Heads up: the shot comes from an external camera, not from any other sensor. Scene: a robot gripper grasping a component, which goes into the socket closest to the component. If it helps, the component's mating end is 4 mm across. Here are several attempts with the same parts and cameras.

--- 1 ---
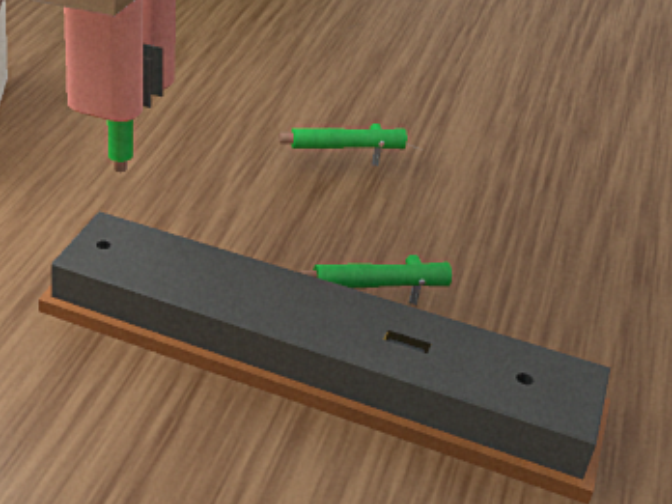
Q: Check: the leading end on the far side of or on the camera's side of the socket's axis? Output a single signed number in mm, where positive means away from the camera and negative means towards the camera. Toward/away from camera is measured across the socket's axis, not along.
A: 8.2

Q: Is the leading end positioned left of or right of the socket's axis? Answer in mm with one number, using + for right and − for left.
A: 4.5

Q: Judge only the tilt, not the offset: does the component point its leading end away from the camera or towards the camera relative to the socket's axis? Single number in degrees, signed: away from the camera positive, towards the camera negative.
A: -1
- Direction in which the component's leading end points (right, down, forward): [0.02, 0.84, 0.54]

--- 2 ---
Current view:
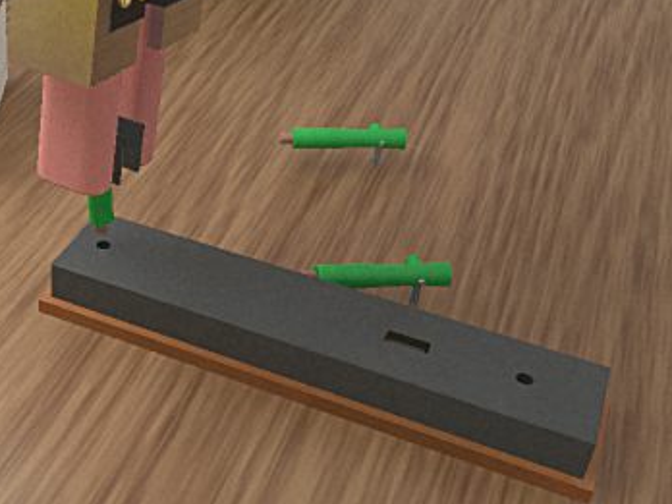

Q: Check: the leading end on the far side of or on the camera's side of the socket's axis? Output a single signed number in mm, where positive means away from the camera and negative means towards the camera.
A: 1.0

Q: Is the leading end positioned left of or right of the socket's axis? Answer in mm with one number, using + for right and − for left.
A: -0.6

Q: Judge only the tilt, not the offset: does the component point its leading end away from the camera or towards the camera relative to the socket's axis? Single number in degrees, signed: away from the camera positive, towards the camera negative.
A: 6
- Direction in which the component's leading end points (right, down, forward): [0.06, 0.77, 0.64]

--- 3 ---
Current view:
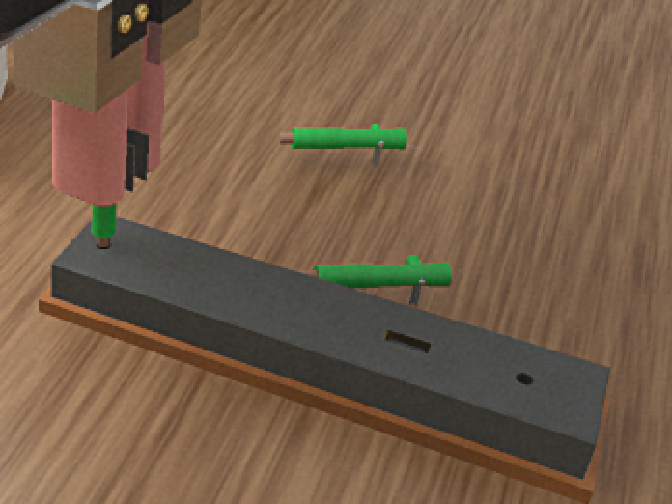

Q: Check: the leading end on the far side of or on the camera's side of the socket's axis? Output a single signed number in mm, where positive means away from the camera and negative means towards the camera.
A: 0.0

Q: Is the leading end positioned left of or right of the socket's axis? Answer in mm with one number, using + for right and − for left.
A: 0.0

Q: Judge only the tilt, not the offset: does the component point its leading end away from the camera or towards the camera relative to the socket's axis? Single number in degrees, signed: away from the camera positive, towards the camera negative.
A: 0
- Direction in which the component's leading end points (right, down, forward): [-0.01, 0.83, 0.56]

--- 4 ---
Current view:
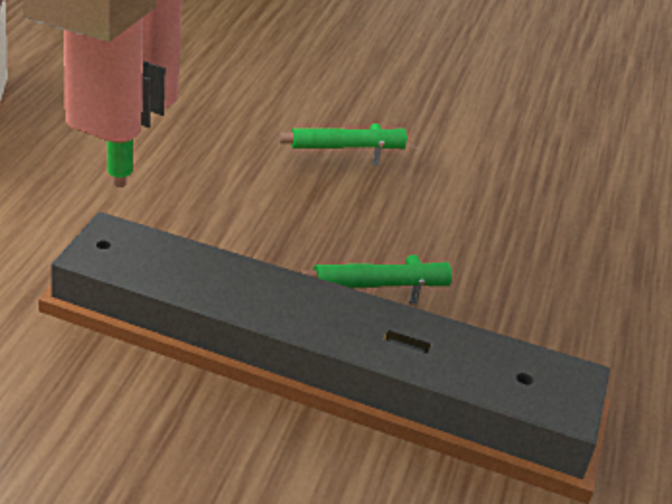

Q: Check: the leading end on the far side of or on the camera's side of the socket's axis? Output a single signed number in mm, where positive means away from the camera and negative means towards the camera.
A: 0.5

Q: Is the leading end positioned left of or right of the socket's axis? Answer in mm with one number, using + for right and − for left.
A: 4.4

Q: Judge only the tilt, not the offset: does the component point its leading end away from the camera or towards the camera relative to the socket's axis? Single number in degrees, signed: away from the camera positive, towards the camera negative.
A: 2
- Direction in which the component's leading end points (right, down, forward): [0.01, 0.81, 0.59]
